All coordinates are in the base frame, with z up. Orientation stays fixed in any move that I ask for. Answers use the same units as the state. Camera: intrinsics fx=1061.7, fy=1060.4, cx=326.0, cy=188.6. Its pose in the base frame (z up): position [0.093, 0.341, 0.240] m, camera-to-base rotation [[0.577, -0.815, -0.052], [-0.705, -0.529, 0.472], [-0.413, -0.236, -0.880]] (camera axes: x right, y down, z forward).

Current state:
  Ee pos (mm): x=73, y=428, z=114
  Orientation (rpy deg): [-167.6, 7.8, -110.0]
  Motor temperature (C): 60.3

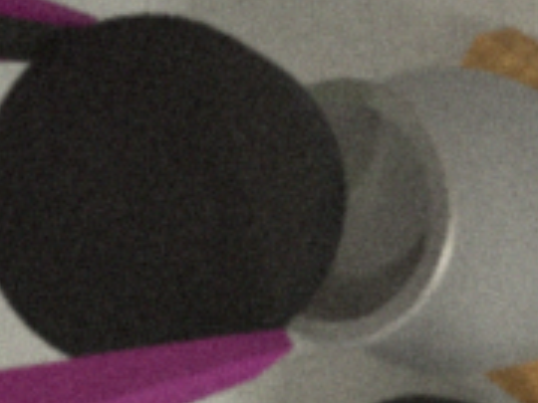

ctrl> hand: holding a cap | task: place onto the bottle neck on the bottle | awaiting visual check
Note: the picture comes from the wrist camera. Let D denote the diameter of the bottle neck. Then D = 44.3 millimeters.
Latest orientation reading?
[-167.6, 7.8, -110.0]
